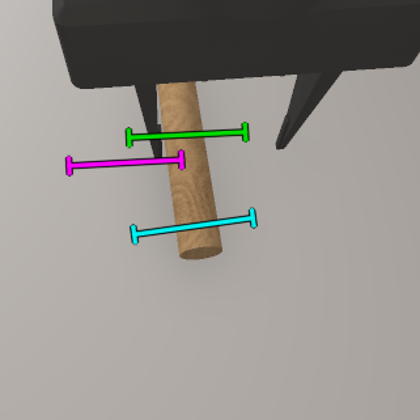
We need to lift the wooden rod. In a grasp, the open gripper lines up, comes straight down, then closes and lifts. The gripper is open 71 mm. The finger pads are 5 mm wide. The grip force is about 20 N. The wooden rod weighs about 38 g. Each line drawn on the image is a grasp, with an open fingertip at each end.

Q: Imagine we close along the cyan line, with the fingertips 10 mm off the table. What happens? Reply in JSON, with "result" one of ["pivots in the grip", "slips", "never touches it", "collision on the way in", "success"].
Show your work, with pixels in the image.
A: Open fingertips: (134, 234) and (252, 217)
Way in: clear.
The fingers overlap it by 15 mm from their tips.
Width at the pads: 25 mm
Once gripped, the pads press on it head-on.
Weight: about 38 g
Center of mass: (186, 152), 48 mm horizontally from the middle of where it's gripped
The pads can hold that.
Answer: {"result": "success"}
